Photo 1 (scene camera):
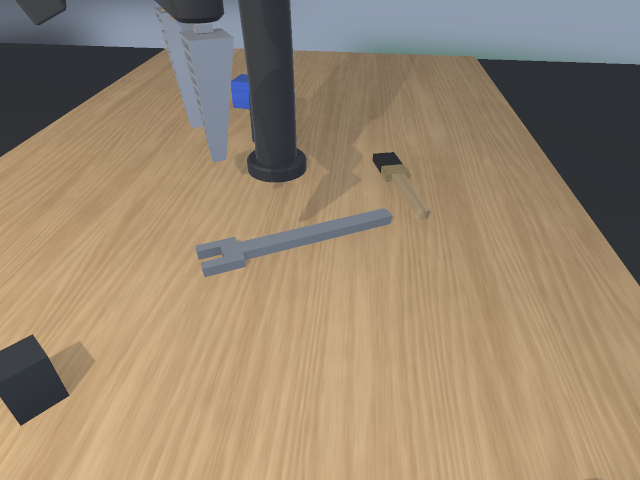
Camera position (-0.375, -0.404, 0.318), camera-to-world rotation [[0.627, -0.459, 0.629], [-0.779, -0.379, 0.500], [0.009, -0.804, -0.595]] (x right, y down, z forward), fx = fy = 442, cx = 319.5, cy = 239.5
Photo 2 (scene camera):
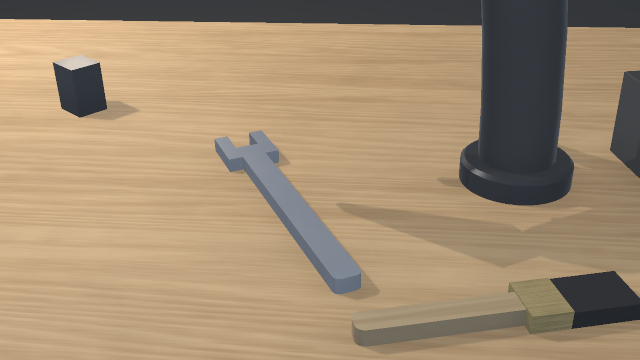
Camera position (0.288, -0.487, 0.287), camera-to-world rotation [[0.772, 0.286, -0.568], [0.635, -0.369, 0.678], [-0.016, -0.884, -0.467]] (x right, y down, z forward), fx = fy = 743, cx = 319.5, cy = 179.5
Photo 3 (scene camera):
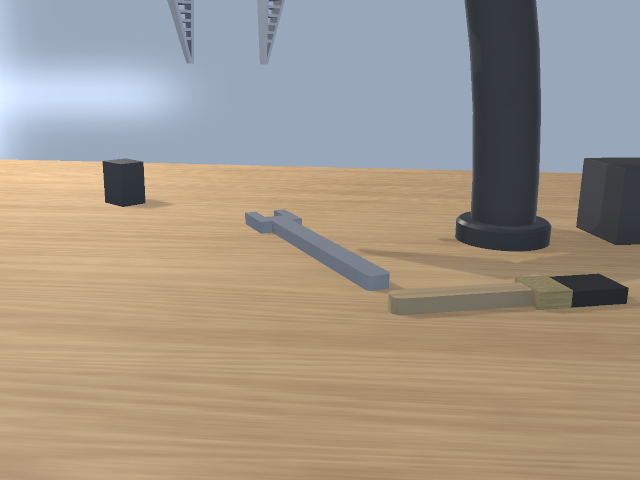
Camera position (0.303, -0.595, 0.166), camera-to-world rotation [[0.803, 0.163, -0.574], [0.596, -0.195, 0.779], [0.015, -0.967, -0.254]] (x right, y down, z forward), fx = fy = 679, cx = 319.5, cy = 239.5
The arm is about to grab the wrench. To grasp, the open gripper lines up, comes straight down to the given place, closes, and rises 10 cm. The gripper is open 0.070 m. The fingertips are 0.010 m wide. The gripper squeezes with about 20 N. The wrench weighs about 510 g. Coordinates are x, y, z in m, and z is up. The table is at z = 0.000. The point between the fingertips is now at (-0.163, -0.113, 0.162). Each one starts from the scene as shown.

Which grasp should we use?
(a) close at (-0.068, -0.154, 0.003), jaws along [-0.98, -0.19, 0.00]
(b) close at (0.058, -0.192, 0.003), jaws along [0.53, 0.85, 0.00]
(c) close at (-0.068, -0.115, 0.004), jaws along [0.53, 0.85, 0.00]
(c)
